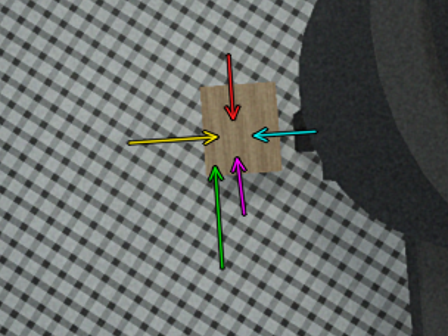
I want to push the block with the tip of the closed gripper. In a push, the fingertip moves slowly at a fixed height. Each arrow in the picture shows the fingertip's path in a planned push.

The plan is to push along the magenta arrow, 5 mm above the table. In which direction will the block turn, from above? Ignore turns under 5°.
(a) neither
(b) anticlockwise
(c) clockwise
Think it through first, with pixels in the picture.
The push goes from (244, 214) to (237, 159).
In the picture, it goes mostly up.
The center of mass is at (236, 133).
The push's line passes through the center of mass.
Pushing up, through the center of mass, slides it with almost no turn.
Answer: a
